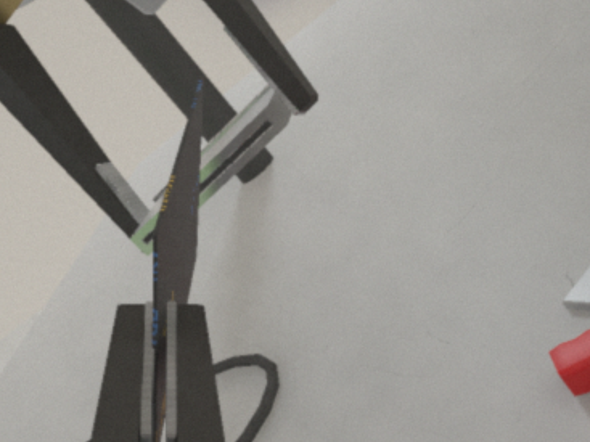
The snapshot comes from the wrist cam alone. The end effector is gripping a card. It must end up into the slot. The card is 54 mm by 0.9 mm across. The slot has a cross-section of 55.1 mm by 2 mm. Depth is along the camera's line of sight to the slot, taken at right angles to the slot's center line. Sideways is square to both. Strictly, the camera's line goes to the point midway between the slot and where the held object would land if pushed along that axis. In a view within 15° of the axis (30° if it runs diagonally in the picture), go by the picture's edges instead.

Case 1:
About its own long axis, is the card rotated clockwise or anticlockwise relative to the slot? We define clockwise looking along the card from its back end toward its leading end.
anticlockwise
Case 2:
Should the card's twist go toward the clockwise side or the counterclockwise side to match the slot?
clockwise
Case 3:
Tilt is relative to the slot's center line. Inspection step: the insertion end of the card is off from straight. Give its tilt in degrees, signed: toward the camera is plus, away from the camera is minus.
2°
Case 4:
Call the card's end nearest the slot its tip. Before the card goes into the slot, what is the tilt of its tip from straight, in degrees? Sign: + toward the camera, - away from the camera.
+2°
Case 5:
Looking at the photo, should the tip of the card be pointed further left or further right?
It should be pointed further right.
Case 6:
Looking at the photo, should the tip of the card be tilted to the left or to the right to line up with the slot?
To the right.
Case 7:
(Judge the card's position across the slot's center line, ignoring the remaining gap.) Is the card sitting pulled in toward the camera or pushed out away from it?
Pulled in toward the camera, 8 mm.
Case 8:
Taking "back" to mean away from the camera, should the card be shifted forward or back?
back
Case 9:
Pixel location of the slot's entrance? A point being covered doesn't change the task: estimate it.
(203, 186)
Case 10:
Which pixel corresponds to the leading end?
(198, 171)
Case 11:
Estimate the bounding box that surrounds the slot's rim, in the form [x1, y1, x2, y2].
[143, 120, 271, 243]
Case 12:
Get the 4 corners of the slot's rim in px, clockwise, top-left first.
(143, 239), (266, 120), (271, 126), (147, 243)
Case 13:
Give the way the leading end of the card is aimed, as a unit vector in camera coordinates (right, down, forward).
[0.13, -0.56, 0.82]
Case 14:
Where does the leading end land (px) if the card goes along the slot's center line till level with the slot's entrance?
(206, 159)
